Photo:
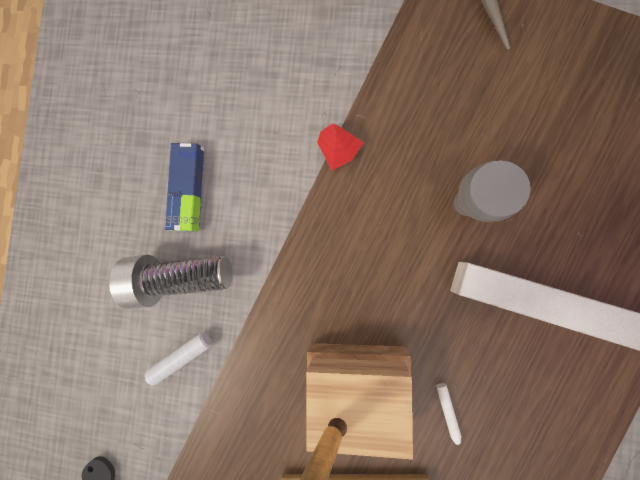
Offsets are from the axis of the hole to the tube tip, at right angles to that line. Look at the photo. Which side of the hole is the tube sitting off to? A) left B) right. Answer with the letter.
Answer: A
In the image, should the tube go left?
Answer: No
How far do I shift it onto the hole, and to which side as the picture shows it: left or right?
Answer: 2 mm to the right
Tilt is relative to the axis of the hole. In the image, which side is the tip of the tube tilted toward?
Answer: Right
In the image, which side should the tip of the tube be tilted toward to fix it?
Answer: Left
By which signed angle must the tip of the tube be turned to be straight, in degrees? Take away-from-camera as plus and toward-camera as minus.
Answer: -2°
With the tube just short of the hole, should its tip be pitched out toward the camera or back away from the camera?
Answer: Out toward the camera
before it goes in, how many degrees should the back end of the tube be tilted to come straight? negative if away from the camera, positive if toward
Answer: -2°
